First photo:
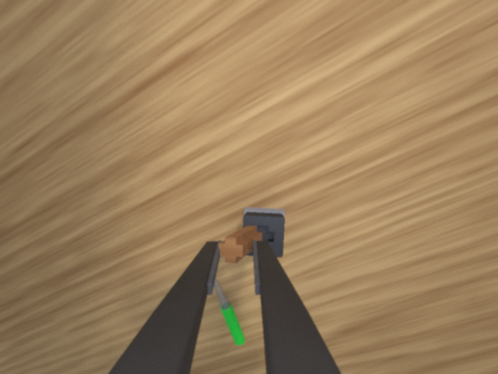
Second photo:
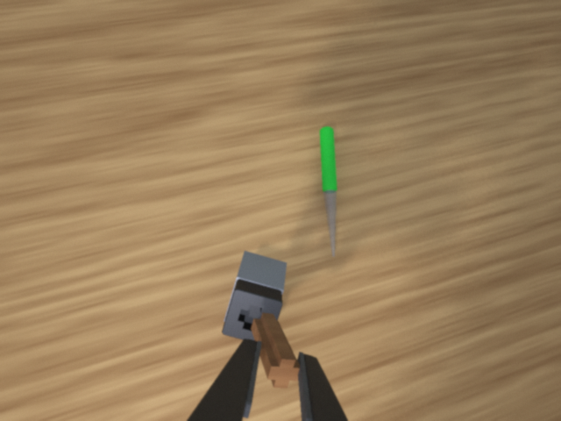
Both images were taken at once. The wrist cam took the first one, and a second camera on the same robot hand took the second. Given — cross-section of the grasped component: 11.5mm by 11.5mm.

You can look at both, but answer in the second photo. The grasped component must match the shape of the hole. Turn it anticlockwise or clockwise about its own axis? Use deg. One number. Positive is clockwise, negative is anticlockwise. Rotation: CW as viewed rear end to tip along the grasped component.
+2
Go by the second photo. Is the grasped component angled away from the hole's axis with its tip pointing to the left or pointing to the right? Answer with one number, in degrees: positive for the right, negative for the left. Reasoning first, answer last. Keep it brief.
Tip at (264,324)
30 mm back along its center line: (282,368)
If it were straight, that would be at (263,364)
The difference has a component of 19.6 px to the right
At about 2.75 px/mm, that's 19.6 / 2.75 = 7.1 mm
Its rear end leans asin(7.1 / 30) = 14° that way, so its tip points to the left
=> -14
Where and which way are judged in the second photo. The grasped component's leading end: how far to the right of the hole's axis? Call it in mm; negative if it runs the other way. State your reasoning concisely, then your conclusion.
Tip at (264,324), hole at (252,318)
Gap along the axis ≈ 2.5 mm
Pushed straight in, it lands at (264,322)
Its miss has a component of 13.0 px to the right
Scale that way ≈ 2.2 px/mm
Offset = 13.0 / 2.2 = 5.9 mm
=> +5.9
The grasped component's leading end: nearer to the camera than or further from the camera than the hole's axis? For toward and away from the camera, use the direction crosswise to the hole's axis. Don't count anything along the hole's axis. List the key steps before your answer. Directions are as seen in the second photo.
The second photo: tip at (264,324), hole at (252,318)
The first photo: tip at (252,236), hole at (263,236)
Let g be the gap along the axis, d the offset away from the second photo's camera, and s the offset to the right in the second photo
s ≈ 5.9 mm
In the second photo it looks 2.2 mm out along the axis: 0.44 g + 0.89 d - 0.04 s = 2.2
In the first photo it looks 0.5 mm out along the axis: 0.21 g - 0.95 d + 0.24 s = 0.5
Solving: g = 2.5 mm, d = 1.5 mm
=> further
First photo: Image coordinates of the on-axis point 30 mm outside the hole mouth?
(262,250)
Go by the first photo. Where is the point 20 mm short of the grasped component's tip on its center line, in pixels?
(239,244)
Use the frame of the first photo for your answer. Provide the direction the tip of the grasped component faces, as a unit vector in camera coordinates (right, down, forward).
[0.31, -0.04, 0.95]
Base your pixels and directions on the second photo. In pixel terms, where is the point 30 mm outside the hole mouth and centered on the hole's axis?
(247,356)
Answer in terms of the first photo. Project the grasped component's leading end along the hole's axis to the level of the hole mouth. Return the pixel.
(252,235)
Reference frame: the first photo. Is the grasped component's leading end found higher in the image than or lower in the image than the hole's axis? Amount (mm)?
0.4 mm higher
